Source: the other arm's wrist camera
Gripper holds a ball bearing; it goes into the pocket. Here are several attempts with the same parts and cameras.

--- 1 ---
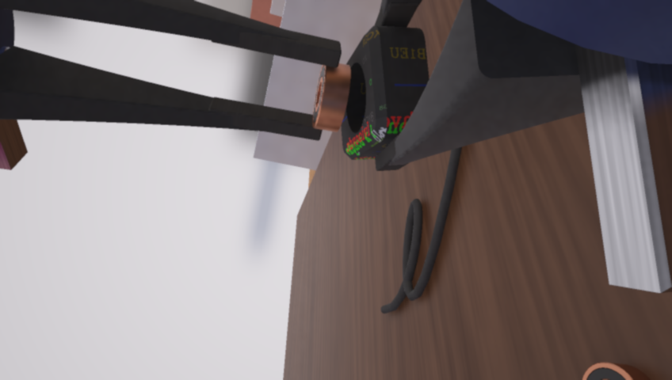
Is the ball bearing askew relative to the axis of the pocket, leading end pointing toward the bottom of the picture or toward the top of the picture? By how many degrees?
down, 10°

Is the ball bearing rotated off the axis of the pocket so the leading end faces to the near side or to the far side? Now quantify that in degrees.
near side, 6°

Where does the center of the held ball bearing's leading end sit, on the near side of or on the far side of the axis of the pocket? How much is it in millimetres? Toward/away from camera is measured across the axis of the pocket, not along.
near side, 0.3 mm

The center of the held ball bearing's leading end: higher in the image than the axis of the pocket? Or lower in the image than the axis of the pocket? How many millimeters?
lower, 0.2 mm
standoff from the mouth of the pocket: 4.4 mm

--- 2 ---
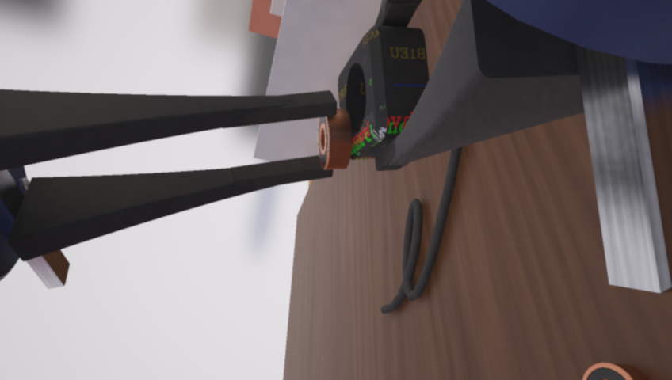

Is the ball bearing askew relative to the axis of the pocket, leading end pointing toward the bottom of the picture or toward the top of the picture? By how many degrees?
down, 1°

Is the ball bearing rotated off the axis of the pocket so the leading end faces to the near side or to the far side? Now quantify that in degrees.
near side, 2°

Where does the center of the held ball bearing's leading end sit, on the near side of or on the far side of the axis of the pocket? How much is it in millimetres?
far side, 10.1 mm

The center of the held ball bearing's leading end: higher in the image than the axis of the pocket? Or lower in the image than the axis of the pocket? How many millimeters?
lower, 13.2 mm
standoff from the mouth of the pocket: 1.0 mm

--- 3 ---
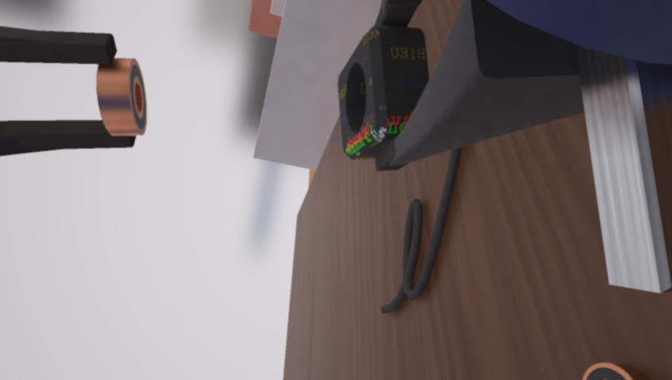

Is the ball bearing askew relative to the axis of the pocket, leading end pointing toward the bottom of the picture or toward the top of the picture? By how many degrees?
0°

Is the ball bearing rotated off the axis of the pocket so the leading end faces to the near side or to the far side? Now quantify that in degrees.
0°

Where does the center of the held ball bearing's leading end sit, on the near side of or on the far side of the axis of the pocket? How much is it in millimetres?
0.0 mm

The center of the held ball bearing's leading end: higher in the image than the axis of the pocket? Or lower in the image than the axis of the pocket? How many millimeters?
0.0 mm
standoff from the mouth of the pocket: 62.9 mm

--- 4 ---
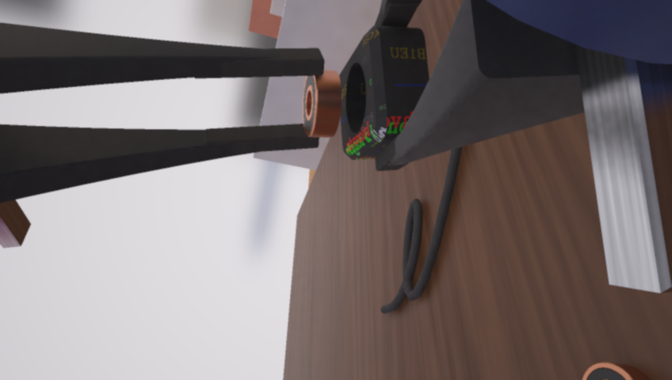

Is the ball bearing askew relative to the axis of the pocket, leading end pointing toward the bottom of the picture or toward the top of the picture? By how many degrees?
down, 3°

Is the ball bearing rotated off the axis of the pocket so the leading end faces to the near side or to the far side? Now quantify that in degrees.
far side, 1°

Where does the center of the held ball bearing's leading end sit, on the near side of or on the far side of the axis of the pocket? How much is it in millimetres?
far side, 1.0 mm

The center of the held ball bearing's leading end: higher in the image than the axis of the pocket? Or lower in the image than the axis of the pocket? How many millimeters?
lower, 1.9 mm
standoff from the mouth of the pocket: 7.3 mm
